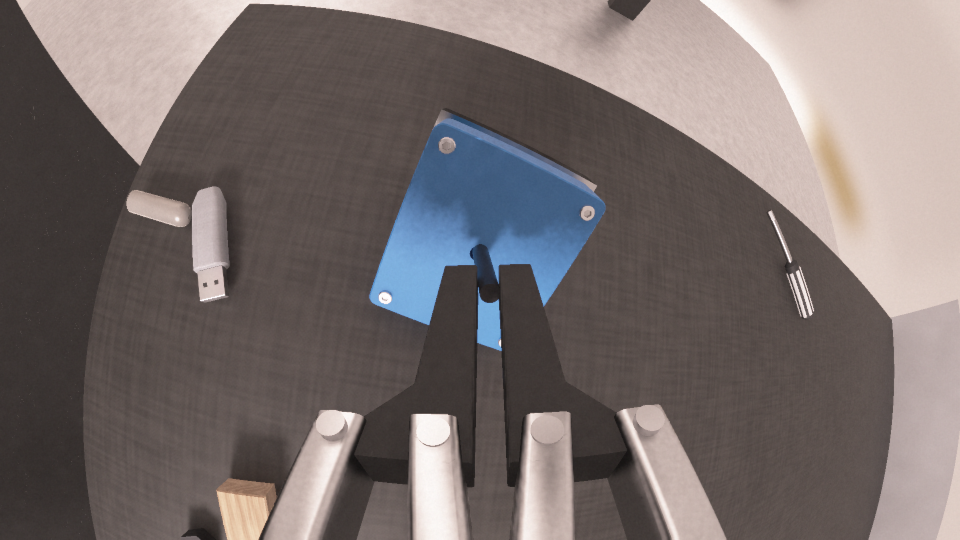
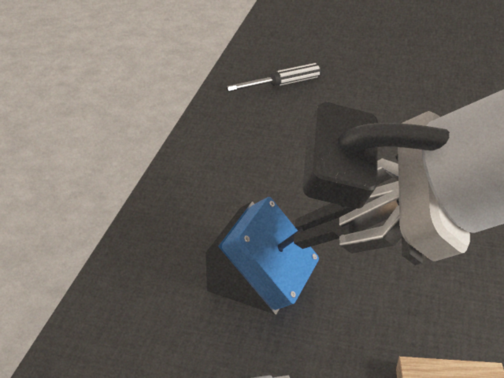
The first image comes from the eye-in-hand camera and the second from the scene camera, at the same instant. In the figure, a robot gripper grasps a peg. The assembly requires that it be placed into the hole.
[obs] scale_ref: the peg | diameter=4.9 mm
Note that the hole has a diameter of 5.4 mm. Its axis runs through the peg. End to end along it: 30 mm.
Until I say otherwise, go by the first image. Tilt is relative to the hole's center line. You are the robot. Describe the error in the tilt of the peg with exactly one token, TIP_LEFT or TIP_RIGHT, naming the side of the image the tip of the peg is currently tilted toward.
TIP_LEFT
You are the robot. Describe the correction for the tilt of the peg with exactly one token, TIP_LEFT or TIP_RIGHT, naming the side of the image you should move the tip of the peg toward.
TIP_RIGHT
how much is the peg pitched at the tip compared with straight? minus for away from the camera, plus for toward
-7°
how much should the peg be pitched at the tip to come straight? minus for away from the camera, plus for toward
+7°
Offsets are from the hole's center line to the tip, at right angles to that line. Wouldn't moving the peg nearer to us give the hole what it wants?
No
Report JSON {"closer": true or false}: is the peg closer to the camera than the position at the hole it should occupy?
{"closer": true}
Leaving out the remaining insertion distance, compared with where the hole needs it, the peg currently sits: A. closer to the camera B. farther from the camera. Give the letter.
A
